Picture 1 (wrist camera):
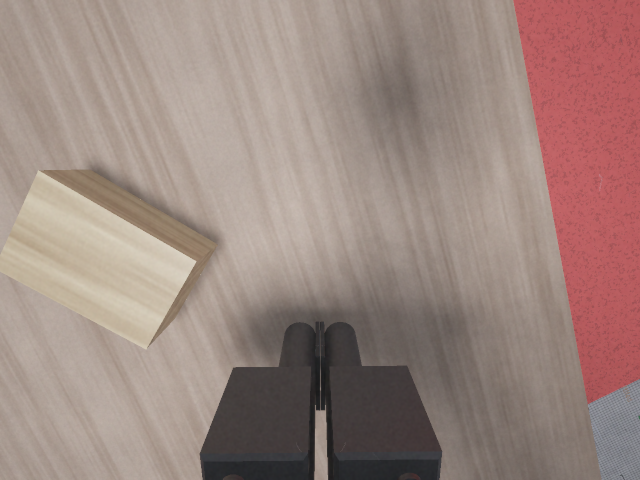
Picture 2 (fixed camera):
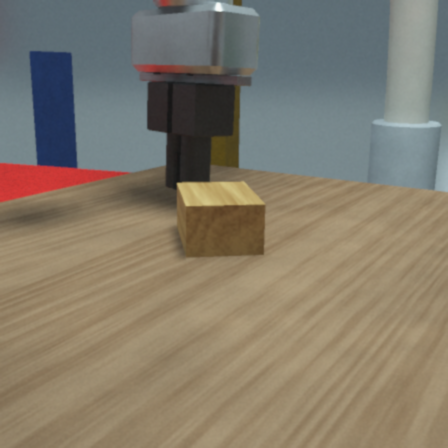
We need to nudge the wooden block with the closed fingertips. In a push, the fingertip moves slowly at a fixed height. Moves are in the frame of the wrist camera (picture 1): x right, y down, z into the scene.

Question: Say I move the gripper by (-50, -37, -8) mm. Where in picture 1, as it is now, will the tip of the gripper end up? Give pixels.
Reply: (189, 255)

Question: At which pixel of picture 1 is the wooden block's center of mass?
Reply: (116, 255)

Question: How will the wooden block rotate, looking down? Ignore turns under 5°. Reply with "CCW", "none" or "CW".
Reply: CCW
